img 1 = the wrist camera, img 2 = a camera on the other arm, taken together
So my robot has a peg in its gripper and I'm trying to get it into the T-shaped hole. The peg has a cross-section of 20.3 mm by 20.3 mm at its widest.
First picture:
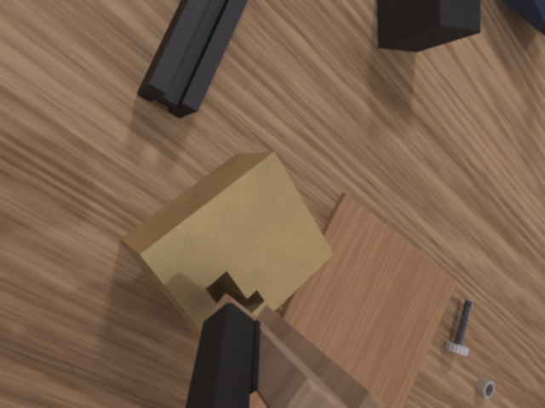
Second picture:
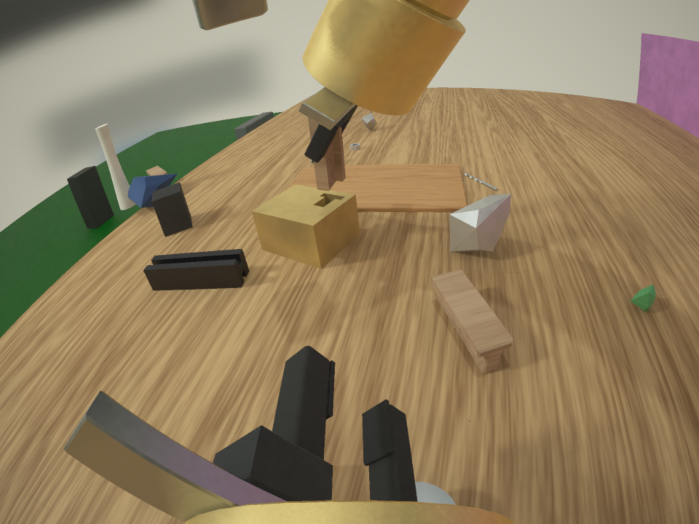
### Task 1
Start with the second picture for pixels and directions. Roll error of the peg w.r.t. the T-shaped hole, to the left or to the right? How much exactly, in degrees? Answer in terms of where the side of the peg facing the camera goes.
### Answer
right, 14.1 degrees
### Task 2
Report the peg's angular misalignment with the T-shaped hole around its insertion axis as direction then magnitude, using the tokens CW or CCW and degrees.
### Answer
CCW 14.1
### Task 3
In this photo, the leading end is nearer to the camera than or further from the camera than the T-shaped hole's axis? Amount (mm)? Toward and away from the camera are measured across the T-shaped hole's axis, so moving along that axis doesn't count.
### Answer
nearer, 3.3 mm
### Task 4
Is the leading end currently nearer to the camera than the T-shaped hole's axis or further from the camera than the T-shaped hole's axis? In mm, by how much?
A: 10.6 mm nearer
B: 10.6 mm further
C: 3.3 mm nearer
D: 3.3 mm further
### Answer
C
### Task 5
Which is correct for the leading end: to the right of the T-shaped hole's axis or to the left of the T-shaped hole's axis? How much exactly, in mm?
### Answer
right, 3.3 mm
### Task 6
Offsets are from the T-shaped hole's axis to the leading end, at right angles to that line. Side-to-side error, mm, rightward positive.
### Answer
3.3 mm
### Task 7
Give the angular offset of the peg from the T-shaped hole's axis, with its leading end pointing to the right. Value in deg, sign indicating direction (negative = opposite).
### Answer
-1.8
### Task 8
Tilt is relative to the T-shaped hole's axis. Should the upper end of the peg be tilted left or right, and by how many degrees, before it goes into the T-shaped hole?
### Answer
Left, 1.8 degrees
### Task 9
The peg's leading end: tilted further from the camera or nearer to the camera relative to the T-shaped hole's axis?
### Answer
further
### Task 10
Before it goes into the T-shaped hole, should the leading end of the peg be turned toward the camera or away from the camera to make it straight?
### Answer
toward
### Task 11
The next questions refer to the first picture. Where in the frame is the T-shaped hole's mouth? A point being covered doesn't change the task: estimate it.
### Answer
[231, 300]
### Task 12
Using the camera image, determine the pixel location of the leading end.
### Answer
[237, 319]
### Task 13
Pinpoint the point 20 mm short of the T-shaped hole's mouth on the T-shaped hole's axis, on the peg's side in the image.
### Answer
[255, 315]
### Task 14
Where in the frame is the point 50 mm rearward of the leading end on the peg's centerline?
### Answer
[297, 388]
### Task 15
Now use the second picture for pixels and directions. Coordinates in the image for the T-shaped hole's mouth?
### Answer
[326, 200]
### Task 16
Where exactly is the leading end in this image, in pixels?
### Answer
[328, 184]
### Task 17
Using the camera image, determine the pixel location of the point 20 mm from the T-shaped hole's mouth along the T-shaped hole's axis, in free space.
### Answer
[322, 176]
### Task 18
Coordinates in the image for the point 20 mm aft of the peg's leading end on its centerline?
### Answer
[325, 160]
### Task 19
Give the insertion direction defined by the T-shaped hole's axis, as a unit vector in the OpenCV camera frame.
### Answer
[0.11, 0.82, 0.56]
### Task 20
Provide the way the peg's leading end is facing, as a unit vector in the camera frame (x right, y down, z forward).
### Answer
[0.06, 0.74, 0.67]
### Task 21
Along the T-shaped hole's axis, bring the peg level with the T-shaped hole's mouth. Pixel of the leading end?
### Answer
[331, 201]
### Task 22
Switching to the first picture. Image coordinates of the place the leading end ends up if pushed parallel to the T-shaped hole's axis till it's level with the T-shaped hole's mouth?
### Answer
[221, 307]
